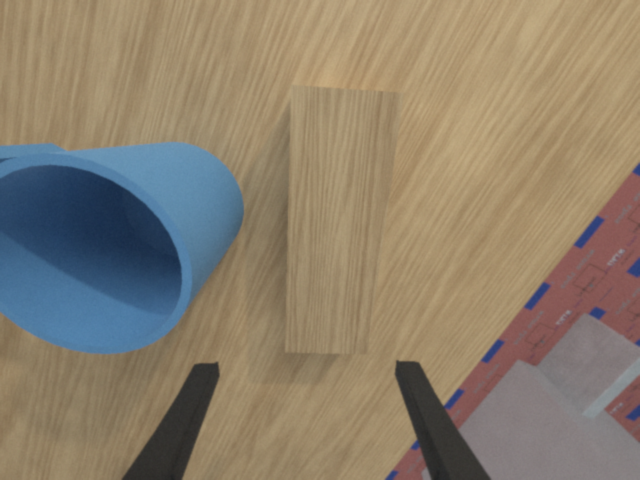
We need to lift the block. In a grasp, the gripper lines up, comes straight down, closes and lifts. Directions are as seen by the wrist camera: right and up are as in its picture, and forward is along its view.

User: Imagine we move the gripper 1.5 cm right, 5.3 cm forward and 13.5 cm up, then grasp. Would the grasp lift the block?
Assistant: No

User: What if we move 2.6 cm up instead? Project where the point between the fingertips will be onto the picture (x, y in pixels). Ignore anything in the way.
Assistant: (308, 296)

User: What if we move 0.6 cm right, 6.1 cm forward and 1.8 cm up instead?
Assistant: (323, 289)

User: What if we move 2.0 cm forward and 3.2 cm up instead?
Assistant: (310, 272)

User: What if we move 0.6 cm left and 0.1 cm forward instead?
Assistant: (292, 367)

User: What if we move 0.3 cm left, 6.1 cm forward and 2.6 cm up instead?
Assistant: (306, 275)

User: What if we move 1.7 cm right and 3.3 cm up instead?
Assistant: (355, 277)

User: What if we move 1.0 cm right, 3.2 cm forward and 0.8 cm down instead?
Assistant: (333, 354)
